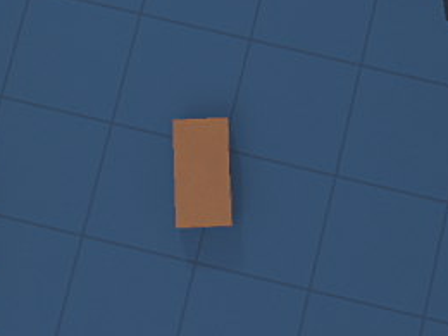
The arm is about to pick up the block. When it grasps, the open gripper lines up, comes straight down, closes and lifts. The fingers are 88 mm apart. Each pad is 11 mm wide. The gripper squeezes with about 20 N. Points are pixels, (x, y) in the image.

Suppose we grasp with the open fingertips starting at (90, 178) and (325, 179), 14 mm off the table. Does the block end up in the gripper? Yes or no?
No
